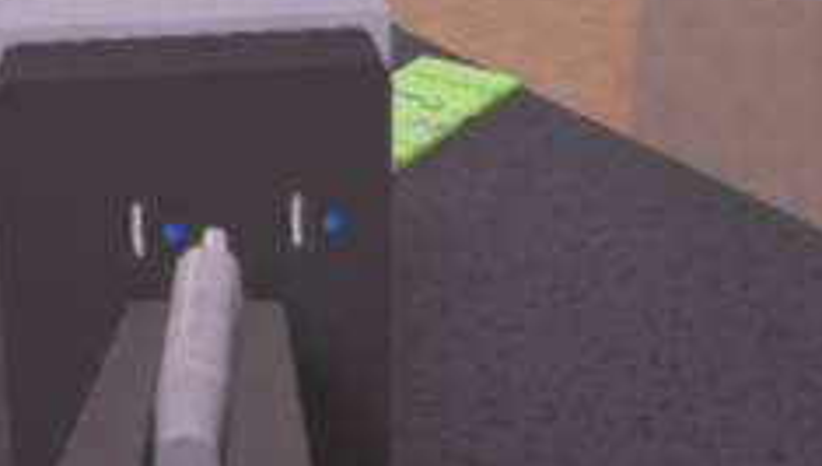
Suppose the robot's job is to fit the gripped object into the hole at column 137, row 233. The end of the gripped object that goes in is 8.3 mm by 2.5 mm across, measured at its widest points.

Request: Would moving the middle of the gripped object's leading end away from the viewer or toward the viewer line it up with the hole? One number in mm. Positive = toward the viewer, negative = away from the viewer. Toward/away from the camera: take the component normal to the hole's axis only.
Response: -9.9
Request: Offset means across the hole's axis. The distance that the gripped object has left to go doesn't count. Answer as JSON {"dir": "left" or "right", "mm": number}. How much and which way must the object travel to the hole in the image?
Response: {"dir": "left", "mm": 9.3}
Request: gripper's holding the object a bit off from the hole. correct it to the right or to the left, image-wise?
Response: to the left
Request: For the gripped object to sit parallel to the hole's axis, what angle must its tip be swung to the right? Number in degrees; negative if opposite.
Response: -7
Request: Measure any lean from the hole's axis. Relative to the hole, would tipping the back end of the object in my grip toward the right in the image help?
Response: Yes
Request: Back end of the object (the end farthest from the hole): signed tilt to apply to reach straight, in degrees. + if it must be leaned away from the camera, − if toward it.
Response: -6°
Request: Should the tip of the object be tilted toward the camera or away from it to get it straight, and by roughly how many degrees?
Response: Away from the camera, 6°
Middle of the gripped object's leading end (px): (217, 260)
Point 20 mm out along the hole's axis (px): (135, 320)
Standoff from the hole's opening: 25.0 mm
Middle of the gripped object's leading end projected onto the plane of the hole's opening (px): (208, 159)
